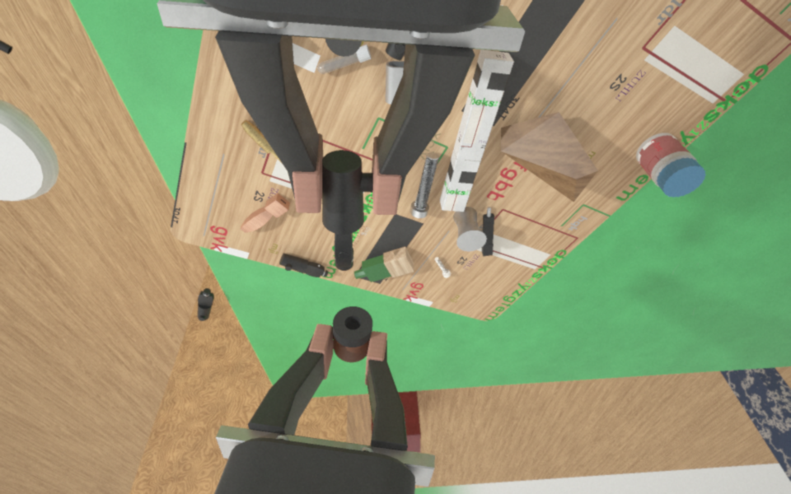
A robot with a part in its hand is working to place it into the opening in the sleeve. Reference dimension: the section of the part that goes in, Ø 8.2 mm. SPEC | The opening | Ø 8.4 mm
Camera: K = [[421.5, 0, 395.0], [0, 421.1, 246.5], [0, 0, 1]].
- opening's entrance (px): (352, 322)
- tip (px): (344, 264)
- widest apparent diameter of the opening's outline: 17 px
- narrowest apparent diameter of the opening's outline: 14 px
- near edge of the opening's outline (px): (352, 329)
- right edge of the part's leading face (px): (353, 264)
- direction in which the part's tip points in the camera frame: [-0.07, 0.69, 0.72]
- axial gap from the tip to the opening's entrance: 43.1 mm
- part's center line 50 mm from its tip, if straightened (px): (345, 172)
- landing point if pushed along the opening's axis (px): (343, 318)
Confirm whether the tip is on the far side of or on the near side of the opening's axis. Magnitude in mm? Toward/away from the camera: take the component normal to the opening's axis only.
far side, 2.6 mm
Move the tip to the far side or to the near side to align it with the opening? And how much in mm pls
near side, 2.6 mm
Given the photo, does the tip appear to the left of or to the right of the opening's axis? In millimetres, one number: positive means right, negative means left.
-4.7
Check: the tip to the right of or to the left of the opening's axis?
left
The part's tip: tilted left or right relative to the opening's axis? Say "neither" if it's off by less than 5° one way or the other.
neither
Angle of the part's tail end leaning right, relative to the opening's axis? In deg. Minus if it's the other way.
-1
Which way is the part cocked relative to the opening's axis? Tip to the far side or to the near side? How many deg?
near side, 1°
